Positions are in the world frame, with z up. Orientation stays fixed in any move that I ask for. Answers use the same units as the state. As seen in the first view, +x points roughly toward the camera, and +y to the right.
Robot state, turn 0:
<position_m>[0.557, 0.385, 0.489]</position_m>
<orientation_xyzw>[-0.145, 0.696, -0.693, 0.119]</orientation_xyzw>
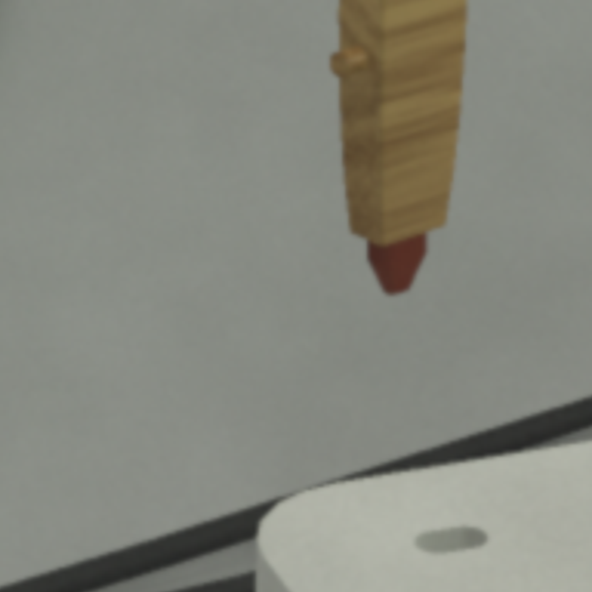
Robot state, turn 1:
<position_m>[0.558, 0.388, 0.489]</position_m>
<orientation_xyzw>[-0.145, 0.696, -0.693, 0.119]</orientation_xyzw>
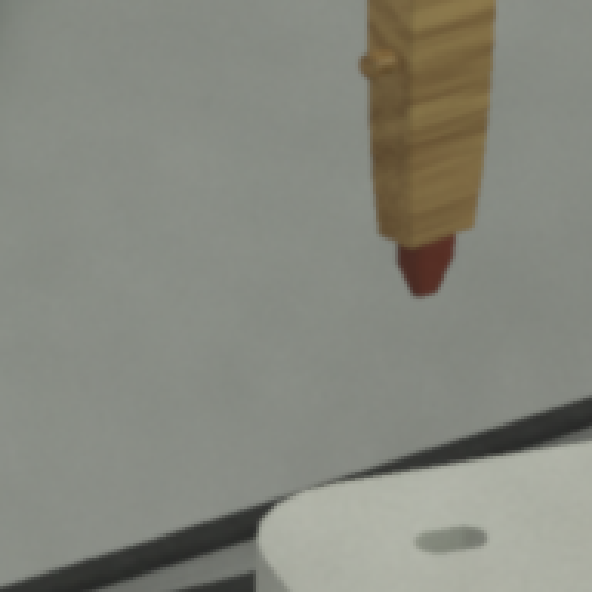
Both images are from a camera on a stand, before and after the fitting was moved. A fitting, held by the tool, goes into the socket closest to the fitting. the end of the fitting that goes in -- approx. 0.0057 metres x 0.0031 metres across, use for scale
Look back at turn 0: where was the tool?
[0.557, 0.385, 0.489]
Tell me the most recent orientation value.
[-0.145, 0.696, -0.693, 0.119]
